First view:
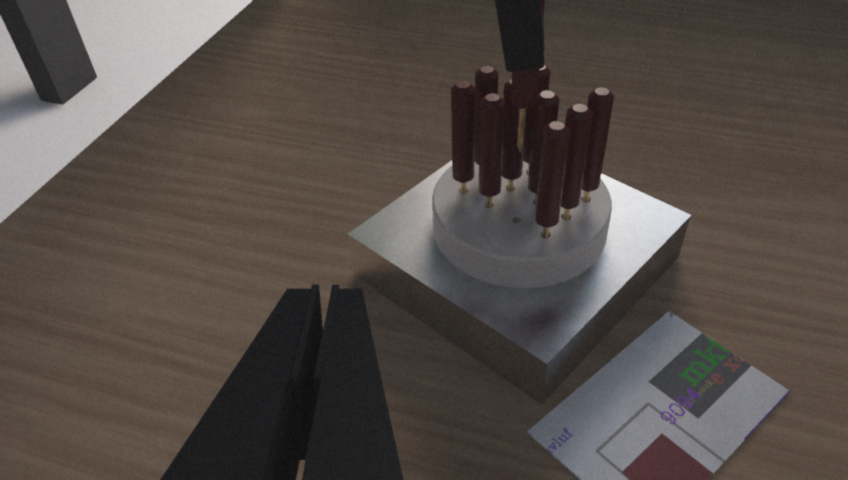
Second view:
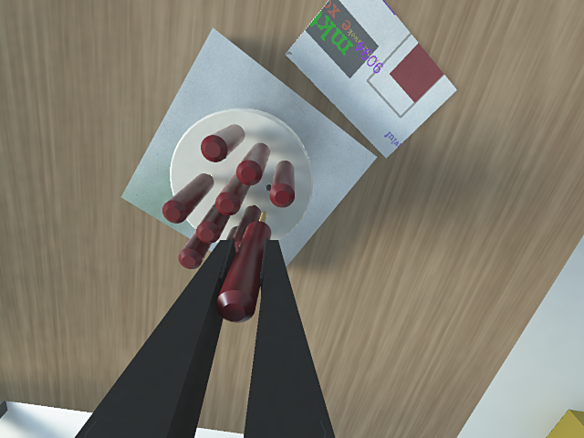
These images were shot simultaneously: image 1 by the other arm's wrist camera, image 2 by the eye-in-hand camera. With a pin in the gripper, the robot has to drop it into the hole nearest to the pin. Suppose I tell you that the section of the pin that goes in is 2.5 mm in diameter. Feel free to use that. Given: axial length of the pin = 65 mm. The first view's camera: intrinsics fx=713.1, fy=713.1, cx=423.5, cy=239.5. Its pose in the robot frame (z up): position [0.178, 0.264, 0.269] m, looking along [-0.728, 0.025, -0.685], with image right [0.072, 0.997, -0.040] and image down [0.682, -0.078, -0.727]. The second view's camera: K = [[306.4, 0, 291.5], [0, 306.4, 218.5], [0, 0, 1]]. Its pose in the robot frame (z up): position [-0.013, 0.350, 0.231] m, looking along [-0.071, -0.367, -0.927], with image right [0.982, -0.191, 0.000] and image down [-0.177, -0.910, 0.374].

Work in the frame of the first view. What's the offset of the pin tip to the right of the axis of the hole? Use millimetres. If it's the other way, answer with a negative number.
-0.4
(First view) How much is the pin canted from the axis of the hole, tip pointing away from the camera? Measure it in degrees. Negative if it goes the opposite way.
-2
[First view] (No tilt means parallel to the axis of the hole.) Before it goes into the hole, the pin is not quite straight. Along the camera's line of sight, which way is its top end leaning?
Away from the camera
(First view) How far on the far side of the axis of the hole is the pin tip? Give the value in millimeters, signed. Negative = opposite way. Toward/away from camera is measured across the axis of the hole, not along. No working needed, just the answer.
-0.6
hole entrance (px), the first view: [516, 219]
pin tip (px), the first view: [519, 152]
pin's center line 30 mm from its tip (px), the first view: [524, 79]
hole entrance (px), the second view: [269, 187]
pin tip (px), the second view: [265, 211]
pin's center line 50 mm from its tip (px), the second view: [245, 276]
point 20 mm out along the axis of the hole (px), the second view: [266, 200]
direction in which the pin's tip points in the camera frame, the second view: [0.03, -0.37, 0.93]
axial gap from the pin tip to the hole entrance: 33.3 mm
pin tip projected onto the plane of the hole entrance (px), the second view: [270, 188]
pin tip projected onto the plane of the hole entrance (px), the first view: [515, 220]
